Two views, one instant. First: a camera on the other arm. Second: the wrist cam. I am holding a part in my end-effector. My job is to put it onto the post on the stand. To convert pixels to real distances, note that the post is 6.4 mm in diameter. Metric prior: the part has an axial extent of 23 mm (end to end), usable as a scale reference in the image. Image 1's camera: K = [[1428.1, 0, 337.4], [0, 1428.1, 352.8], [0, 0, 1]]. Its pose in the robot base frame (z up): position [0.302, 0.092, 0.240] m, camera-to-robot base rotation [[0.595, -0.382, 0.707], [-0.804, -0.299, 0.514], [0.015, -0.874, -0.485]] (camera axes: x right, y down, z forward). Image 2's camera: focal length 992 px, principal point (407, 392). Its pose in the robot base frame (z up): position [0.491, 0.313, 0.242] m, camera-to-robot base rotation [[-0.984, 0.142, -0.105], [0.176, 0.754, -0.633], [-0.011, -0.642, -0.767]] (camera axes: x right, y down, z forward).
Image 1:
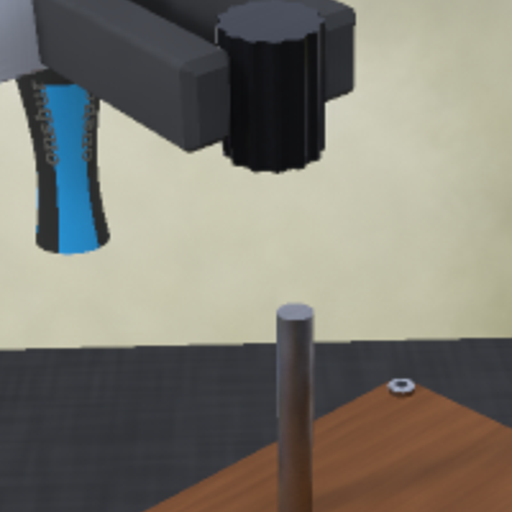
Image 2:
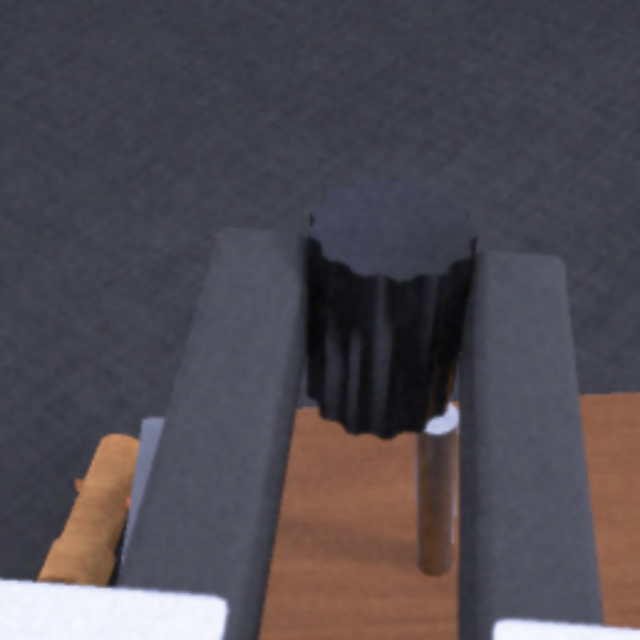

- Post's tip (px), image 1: (295, 311)
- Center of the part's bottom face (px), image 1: (273, 148)
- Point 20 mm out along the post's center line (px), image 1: (295, 202)
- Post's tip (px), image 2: (437, 416)
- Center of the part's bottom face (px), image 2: (379, 384)
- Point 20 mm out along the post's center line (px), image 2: (438, 321)
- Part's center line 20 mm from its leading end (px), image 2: (391, 250)
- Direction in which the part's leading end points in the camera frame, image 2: [-0.08, 0.70, 0.71]
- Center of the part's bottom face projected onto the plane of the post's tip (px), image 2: (385, 495)
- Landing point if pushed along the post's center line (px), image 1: (274, 272)

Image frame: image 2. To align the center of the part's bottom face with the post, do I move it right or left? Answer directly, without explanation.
Right

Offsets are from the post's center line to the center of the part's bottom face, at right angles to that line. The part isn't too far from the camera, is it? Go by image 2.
No, it isn't.

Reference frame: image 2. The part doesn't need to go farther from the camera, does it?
Yes, it does.

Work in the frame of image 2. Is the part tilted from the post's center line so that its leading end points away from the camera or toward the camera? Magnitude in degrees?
Toward, 5°

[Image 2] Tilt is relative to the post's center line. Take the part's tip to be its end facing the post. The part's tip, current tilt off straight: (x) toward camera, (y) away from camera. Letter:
x

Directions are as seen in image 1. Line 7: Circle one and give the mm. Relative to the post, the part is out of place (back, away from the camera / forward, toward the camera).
Back, away from the camera, 15.2 mm
